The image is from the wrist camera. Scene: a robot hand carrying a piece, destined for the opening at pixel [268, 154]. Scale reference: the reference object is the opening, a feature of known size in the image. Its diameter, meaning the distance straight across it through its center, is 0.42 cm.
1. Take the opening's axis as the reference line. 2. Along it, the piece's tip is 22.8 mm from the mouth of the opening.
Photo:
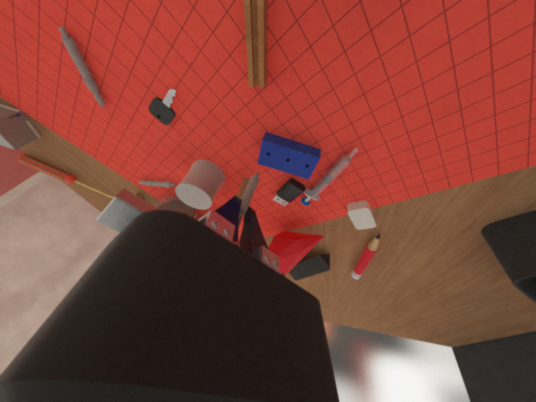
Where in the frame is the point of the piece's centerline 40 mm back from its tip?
(243, 206)

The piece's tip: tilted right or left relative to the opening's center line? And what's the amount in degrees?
Right, 2.1°

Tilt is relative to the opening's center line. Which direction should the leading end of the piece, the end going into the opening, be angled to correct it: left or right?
left

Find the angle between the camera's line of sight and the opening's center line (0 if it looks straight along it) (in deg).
36.7°

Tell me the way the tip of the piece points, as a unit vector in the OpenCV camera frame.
[0.24, -0.72, 0.66]

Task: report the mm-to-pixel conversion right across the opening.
1.0

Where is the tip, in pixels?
(257, 174)

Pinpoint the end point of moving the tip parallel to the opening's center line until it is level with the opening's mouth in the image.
(262, 159)

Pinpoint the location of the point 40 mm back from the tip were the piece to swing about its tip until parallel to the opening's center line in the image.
(244, 207)

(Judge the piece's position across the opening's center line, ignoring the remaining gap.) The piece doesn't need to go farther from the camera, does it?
No, it doesn't.

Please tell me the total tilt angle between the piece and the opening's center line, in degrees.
2.1°
